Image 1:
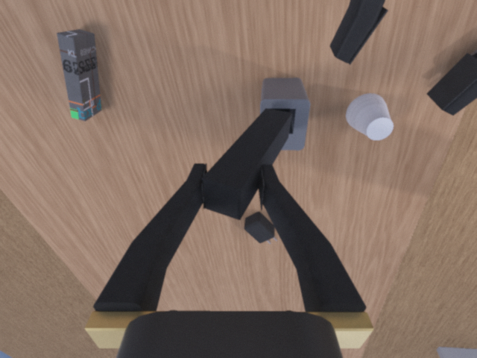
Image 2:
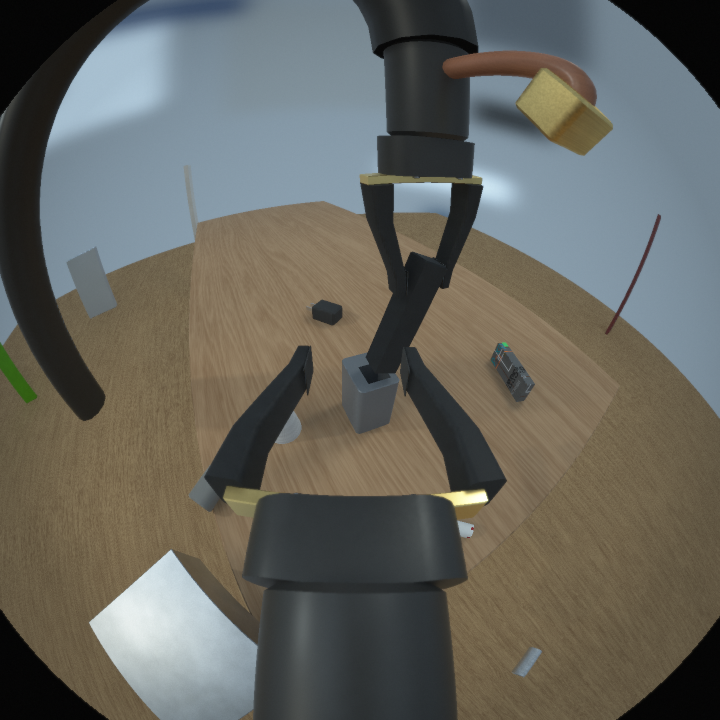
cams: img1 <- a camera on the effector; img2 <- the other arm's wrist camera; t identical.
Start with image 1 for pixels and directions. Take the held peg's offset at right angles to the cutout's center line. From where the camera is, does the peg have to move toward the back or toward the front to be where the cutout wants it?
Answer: back
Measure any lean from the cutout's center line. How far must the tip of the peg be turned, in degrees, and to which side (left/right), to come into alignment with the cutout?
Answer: 18 degrees, left
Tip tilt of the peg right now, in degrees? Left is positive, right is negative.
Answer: -18°
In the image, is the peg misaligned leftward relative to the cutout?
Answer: Yes
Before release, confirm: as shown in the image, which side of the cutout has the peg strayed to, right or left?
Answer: Left
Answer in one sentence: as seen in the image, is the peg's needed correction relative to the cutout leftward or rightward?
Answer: Its needed correction is rightward.
